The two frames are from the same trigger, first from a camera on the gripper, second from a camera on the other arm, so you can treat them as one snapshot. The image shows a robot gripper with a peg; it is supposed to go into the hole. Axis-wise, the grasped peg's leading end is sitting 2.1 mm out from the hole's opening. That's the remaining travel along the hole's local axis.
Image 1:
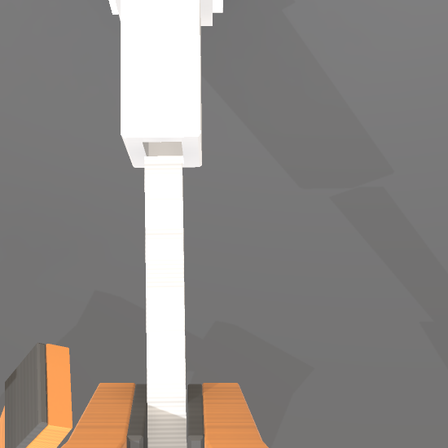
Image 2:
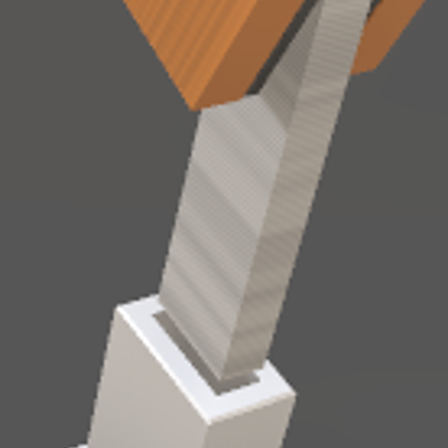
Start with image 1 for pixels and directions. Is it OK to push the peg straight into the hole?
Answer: Yes. It's lined up and straight, so push it straight in.
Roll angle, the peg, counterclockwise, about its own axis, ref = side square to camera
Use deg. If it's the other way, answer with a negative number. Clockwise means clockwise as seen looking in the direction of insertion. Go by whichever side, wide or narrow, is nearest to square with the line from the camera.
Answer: 1
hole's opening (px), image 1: (164, 153)
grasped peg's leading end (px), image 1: (164, 166)
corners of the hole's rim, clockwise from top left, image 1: (142, 142), (181, 141), (184, 163), (148, 164)
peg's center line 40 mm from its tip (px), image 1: (167, 424)
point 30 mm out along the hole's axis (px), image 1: (165, 345)
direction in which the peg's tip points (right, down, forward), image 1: [-0.02, -1.00, 0.08]
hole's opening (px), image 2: (205, 347)
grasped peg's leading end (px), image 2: (209, 334)
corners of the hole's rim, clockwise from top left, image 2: (151, 314), (194, 301), (261, 381), (217, 396)
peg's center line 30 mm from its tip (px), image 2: (267, 112)
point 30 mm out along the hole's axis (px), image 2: (261, 129)
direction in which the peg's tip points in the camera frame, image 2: [-0.18, 0.72, 0.67]
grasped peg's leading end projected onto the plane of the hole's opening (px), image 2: (206, 348)
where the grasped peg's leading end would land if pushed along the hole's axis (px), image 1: (164, 153)
